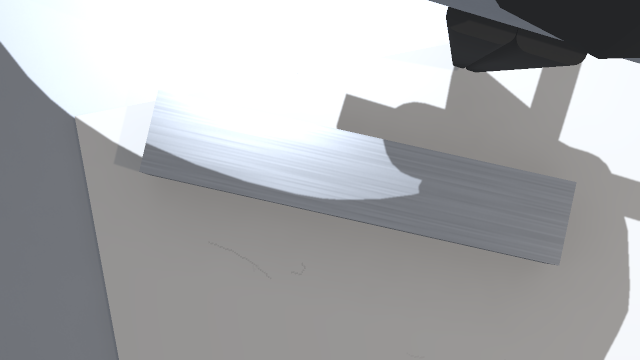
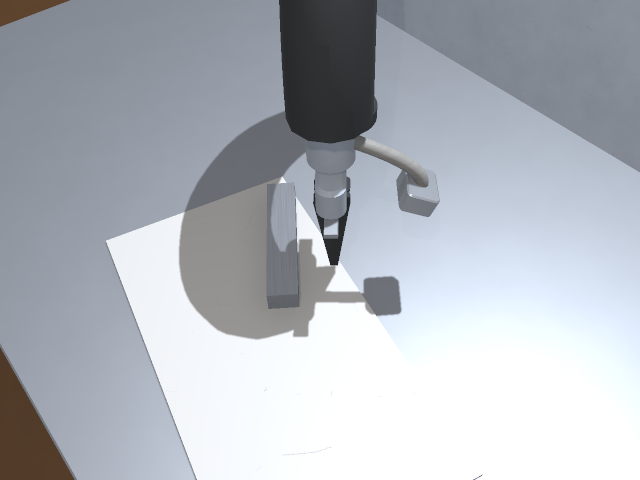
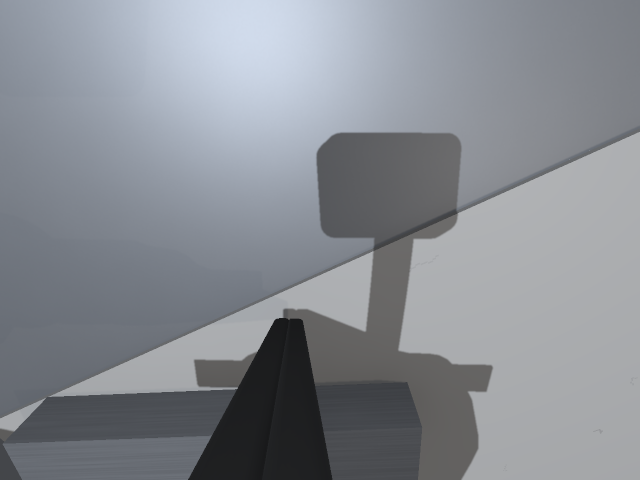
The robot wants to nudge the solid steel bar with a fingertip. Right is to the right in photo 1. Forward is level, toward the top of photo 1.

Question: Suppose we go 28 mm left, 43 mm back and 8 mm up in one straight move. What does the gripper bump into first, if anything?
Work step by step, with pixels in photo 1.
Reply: Path of the gripper's tip: [467, 60] to [401, 161]
Height above the table: 10 mm to 18 mm
After 40 mm, a finger hits the solid steel bar at [427, 150].
Answer: The solid steel bar
